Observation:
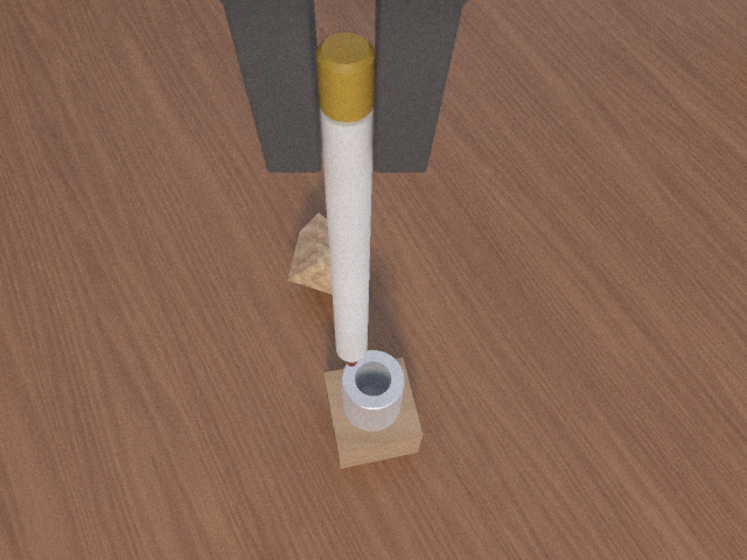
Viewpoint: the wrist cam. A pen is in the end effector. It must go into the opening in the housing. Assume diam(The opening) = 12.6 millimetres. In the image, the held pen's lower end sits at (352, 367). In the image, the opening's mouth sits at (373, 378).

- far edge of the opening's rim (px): (373, 361)
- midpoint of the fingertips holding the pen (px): (347, 147)
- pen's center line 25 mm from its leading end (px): (351, 332)
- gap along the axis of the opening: 12 mm
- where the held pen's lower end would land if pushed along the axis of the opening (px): (352, 380)
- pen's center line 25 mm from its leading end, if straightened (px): (351, 335)
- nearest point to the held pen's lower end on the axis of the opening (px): (373, 365)
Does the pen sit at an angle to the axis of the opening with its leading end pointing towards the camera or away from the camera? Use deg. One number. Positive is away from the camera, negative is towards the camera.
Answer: -1.9
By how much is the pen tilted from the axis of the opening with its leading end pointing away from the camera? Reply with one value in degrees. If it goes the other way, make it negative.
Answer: -1.9
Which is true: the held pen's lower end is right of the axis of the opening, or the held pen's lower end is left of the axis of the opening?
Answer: left
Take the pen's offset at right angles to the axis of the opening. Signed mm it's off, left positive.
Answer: 7 mm
